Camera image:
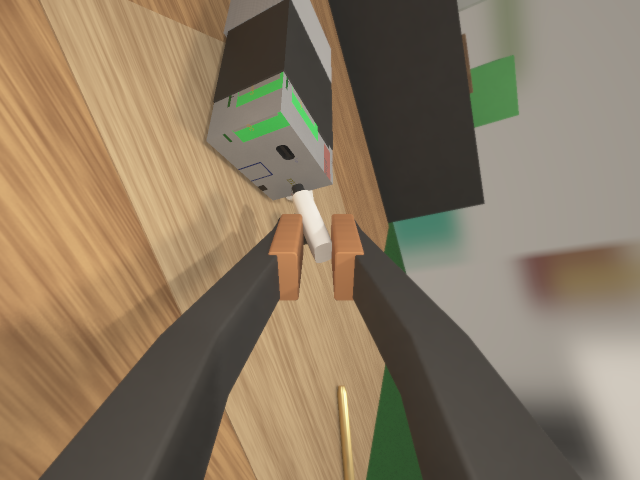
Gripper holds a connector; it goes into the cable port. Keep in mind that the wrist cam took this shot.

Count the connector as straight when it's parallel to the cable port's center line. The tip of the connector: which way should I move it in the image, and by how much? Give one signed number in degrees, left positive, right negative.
-18°
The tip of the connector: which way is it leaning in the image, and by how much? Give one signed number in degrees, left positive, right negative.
18°
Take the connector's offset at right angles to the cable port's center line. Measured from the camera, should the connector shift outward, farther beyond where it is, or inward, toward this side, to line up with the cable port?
Inward
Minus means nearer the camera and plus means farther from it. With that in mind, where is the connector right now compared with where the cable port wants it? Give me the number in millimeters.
+5.2 mm
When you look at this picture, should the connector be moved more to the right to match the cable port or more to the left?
left
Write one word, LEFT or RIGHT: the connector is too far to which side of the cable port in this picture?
RIGHT
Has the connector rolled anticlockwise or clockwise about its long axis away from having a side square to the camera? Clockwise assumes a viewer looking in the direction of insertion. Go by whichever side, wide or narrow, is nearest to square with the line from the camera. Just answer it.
clockwise
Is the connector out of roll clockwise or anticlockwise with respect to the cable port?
clockwise
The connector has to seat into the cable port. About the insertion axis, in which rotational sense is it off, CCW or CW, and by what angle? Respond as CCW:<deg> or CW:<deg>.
CW:25
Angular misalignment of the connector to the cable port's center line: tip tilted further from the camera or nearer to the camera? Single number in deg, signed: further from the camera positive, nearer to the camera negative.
12
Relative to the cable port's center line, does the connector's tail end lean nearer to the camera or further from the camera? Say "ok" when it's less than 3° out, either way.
nearer
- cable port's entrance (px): [285, 152]
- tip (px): [297, 191]
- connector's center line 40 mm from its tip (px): [322, 250]
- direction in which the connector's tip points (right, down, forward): [-0.33, -0.77, 0.54]
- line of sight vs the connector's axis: 47°
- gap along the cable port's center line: 21.4 mm
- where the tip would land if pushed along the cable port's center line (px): [298, 160]
